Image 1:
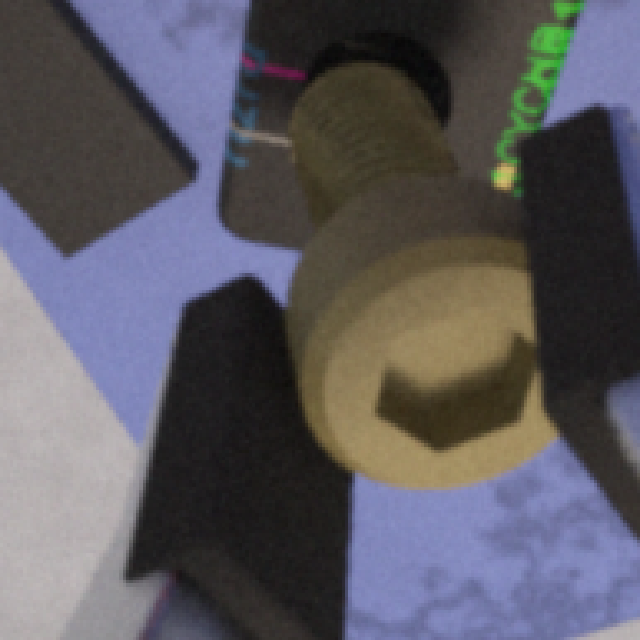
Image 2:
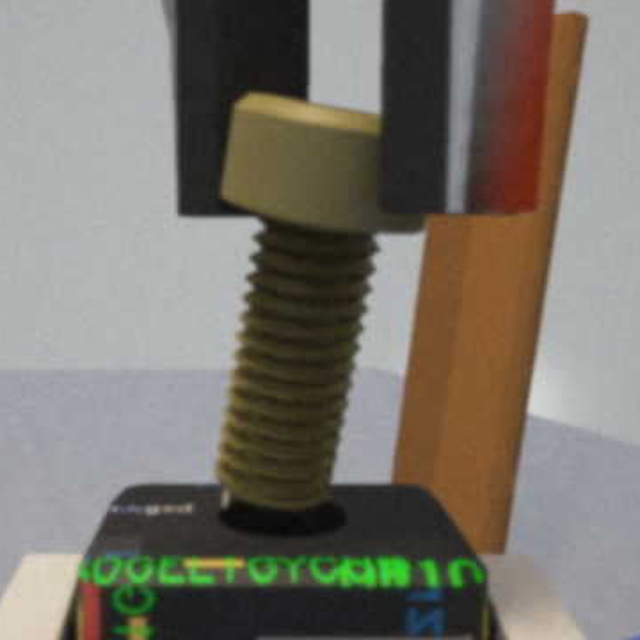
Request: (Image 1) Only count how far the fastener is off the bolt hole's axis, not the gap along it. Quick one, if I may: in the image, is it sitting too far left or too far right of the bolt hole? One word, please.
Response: left

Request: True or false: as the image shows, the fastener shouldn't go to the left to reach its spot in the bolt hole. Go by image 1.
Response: True

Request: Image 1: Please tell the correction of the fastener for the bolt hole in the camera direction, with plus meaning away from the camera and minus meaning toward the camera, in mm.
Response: -1.5 mm

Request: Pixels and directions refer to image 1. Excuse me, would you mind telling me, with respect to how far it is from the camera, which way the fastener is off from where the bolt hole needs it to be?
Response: Too far from the camera

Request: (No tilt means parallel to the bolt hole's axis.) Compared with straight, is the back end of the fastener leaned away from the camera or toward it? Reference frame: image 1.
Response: Toward the camera

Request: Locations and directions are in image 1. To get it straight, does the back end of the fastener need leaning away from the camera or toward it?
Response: Away from the camera

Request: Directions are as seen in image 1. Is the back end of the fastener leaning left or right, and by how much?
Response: Right, 11°
